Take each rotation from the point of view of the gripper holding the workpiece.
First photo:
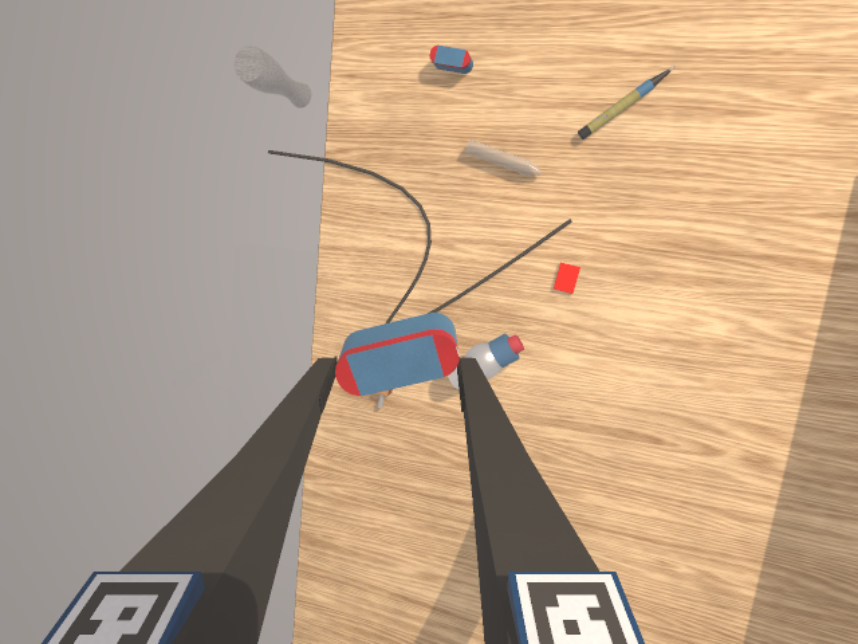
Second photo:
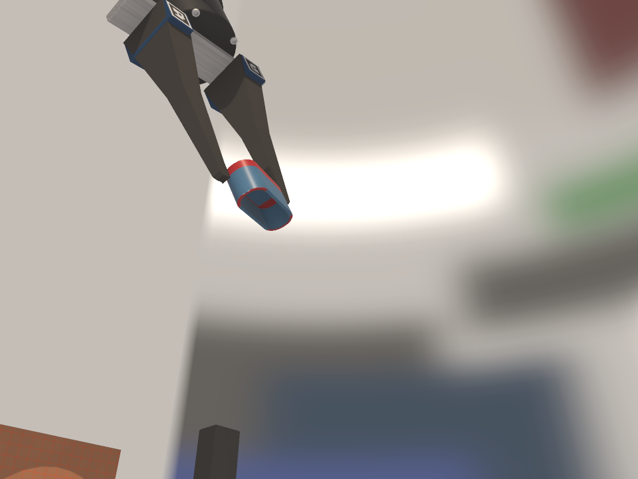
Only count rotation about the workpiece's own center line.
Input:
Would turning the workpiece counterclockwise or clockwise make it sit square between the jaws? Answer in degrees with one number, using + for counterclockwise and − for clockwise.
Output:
-15

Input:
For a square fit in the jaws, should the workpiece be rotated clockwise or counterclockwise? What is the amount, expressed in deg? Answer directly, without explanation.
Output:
clockwise, 15 degrees

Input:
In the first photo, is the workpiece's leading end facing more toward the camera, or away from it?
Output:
away
